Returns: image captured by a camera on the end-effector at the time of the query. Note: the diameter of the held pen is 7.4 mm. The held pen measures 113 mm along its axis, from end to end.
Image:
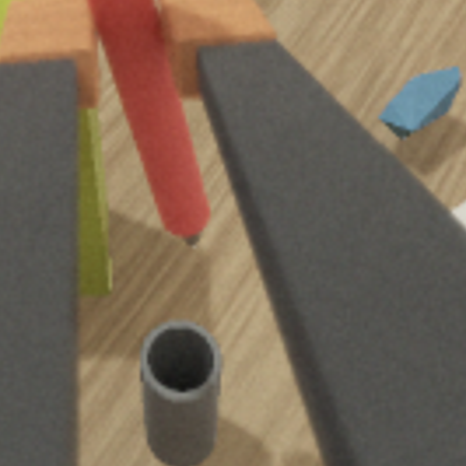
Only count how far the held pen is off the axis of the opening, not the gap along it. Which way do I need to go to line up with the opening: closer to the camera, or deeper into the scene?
Closer to the camera.
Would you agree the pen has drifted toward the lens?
No
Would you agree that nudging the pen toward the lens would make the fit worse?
No
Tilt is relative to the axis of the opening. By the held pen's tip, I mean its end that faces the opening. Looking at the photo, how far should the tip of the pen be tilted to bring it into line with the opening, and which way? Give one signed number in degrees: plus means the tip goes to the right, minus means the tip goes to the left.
-9°
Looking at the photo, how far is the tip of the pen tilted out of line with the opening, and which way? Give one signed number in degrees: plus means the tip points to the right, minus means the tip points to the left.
9°
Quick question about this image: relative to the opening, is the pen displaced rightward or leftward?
It's displaced rightward.
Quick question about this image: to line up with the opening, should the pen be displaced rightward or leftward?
It should be displaced leftward.
